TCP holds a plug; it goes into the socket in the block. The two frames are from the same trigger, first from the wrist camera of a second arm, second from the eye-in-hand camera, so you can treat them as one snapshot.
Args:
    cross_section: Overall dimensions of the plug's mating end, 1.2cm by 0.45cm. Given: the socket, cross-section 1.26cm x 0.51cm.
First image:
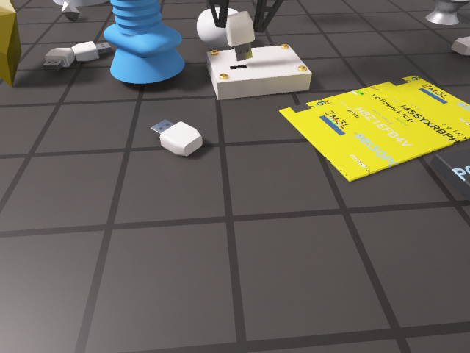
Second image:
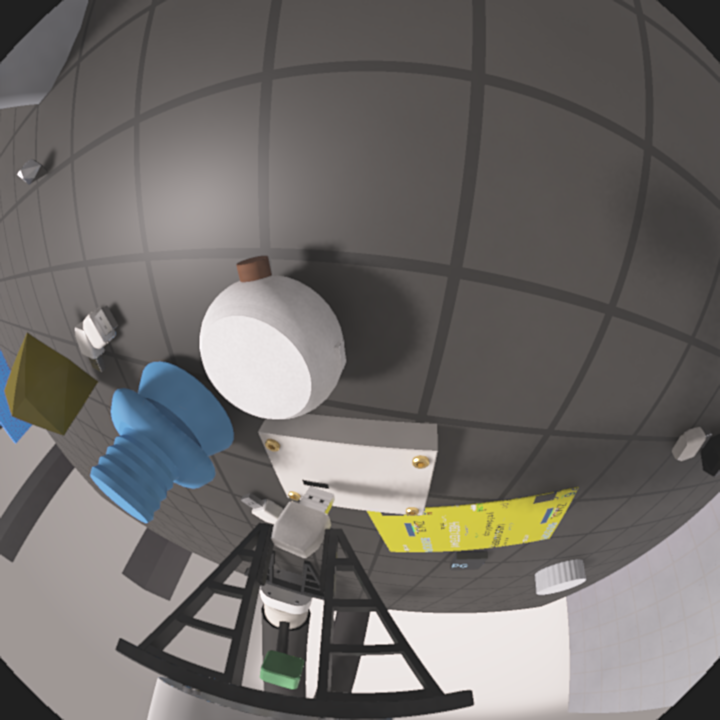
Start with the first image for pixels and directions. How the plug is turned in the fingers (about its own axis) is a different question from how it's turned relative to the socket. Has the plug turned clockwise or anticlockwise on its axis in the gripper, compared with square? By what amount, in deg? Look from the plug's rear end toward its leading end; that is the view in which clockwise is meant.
anticlockwise, 1 degree
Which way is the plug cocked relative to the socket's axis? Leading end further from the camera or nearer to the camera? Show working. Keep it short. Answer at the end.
If it were straight, the plug would be seen about 66° from end-on
It's seen about 71° from end-on
Its rear end leans 71 - 66 = 5° further from the camera, so its leading end points nearer to the camera
Final answer: nearer
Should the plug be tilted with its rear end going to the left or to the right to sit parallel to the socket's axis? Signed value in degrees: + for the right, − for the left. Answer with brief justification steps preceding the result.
Leading end at (244, 58)
30 mm back along its center line: (237, 14)
If it were straight, that would be at (245, 15)
The difference has a component of 8.5 px to the left
At about 1.48 px/mm, that's 8.5 / 1.48 = 5.7 mm
Its rear end leans asin(5.7 / 30) = 11° that way, so its leading end points to the right
Final answer: +11
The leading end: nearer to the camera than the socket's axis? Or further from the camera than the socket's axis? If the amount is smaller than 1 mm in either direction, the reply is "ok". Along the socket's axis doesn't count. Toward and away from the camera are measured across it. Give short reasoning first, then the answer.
The first image: leading end at (244, 58), socket at (238, 67)
The second image: leading end at (322, 492), socket at (315, 484)
Let g be the gap along the axis, d the offset away from the first image's camera, and s the offset to the right in the first image
s ≈ 4.4 mm
In the first image it looks 5.8 mm out along the axis: 0.9 g + 0.43 d = 5.8
In the second image it looks 2.6 mm out along the axis: 0.88 g - 0.48 d - 0.05 s = 2.6
Solving: g = 4.9 mm, d = 3.2 mm
Final answer: further
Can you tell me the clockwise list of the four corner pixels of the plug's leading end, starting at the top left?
(235, 59), (251, 55), (252, 57), (237, 61)
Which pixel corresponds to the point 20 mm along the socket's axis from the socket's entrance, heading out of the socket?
(238, 39)
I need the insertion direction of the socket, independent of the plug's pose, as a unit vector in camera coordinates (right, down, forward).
[0.00, 0.72, 0.70]
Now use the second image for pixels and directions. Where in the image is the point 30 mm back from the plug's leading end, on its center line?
(289, 547)
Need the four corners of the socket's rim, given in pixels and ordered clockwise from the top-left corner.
(301, 479), (327, 483), (329, 489), (303, 485)
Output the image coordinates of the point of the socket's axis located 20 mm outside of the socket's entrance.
(302, 522)
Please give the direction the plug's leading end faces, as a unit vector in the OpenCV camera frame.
[0.34, -0.42, 0.84]
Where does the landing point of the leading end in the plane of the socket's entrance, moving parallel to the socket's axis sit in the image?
(325, 483)
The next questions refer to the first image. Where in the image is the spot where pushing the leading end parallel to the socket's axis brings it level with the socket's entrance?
(244, 65)
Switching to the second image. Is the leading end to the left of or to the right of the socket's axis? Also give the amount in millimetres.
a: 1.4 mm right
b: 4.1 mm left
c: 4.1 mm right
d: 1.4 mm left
c
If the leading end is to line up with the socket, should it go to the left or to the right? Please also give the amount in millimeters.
left, 4.1 mm
